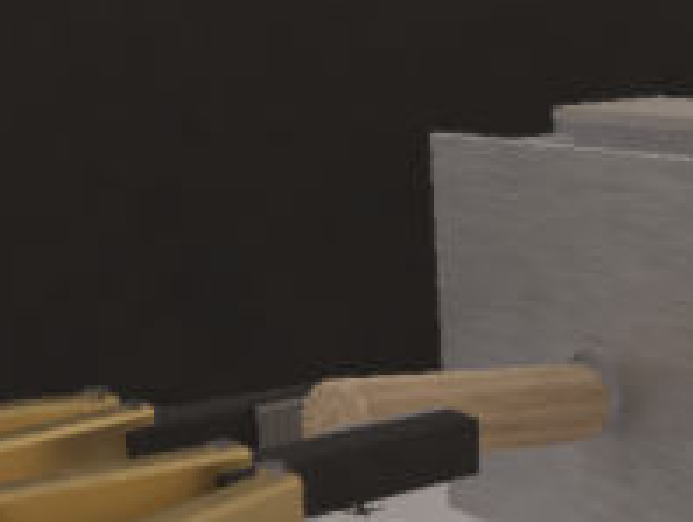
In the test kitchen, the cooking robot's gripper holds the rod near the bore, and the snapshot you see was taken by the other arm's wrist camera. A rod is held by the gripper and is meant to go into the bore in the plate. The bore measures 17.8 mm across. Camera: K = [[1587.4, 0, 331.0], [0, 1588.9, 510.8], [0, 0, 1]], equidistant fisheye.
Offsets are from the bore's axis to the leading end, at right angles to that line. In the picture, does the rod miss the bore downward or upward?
It misses downward in the picture.

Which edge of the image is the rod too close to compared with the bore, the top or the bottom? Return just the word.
bottom

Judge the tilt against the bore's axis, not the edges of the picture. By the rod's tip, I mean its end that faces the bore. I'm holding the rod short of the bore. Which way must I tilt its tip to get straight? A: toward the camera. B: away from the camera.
A

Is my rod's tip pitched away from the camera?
Yes.

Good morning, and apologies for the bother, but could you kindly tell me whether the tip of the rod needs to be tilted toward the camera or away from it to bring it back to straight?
Toward

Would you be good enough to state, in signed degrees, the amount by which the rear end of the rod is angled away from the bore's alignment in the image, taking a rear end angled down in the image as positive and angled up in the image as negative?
-5°

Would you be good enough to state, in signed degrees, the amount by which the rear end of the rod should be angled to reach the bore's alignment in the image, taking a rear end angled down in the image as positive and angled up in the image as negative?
+5°
